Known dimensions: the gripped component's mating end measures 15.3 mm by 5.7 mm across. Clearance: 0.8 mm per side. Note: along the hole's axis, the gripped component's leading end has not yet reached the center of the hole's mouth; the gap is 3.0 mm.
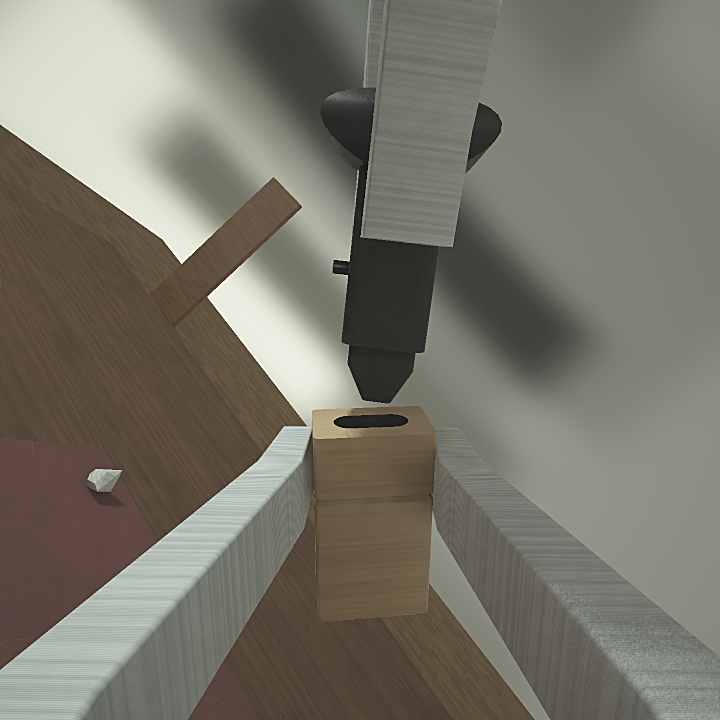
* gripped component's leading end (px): [376, 400]
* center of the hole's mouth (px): [371, 421]
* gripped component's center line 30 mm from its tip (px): [391, 271]
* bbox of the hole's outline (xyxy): [333, 414, 408, 428]
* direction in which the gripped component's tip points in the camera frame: [-0.11, 0.97, 0.21]
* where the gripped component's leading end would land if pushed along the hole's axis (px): [376, 412]
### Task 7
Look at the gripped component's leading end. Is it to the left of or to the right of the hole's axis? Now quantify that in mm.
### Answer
right, 1 mm
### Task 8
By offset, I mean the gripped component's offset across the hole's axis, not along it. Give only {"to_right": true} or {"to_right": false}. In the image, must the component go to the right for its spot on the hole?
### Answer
{"to_right": false}
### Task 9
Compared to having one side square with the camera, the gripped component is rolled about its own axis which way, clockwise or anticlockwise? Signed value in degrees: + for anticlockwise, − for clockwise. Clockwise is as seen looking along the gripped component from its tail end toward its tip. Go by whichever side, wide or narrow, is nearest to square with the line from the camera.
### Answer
-0.1
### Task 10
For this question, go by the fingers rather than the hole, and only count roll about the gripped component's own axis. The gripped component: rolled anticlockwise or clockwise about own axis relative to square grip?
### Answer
clockwise
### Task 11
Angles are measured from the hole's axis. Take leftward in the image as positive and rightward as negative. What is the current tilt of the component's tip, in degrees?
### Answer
6.0°
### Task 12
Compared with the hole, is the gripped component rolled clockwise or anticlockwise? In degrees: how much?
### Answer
clockwise, 10.4 degrees
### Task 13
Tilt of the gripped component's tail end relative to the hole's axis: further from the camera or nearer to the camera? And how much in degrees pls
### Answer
further, 3.9 degrees
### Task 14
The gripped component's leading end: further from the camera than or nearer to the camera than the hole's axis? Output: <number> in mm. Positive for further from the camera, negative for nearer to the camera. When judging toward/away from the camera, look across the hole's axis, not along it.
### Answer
5
